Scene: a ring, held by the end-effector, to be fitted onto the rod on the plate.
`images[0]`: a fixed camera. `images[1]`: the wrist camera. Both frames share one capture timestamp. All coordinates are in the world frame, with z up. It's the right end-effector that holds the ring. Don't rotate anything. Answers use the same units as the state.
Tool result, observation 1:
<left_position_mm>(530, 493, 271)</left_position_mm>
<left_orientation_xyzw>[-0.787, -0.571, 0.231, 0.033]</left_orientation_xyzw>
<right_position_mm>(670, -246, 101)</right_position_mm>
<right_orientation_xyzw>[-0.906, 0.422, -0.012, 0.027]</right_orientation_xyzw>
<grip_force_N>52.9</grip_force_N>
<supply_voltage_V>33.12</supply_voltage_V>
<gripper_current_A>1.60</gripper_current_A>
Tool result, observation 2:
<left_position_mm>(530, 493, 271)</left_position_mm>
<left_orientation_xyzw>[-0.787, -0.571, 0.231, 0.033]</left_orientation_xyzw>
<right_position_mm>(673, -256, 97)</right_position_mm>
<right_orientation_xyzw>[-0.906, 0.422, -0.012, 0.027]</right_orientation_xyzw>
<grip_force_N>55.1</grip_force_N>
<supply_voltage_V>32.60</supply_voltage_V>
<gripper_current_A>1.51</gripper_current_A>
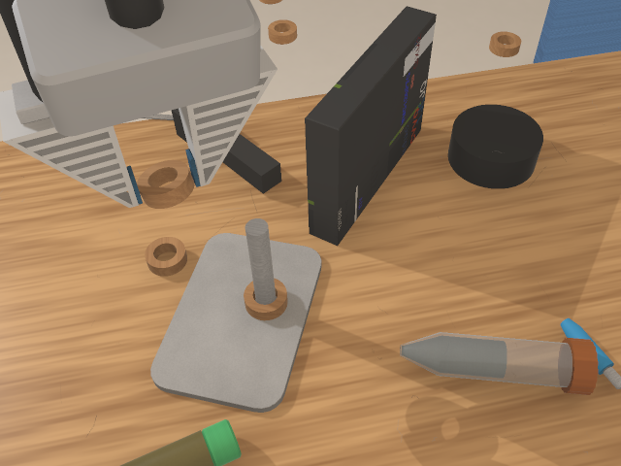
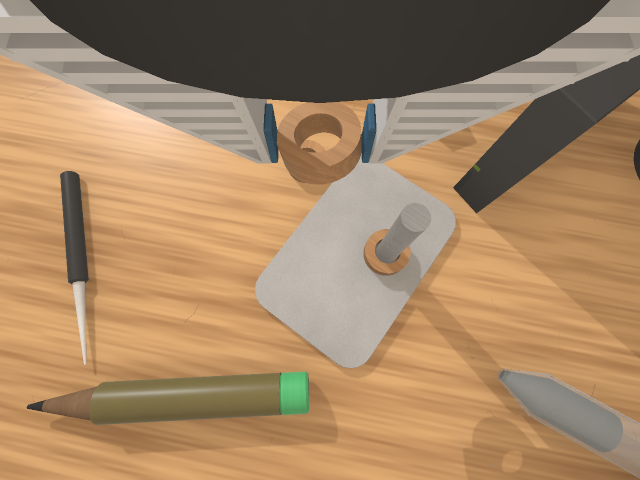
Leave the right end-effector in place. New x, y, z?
(673, -256, 97)
